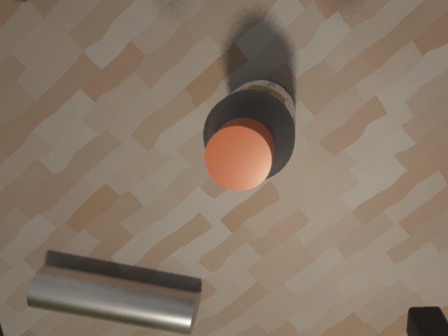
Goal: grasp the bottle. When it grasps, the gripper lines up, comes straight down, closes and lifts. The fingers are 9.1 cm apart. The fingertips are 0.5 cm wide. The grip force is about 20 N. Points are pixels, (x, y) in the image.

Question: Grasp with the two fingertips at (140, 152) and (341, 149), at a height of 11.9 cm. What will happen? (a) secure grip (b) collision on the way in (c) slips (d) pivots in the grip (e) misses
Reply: a
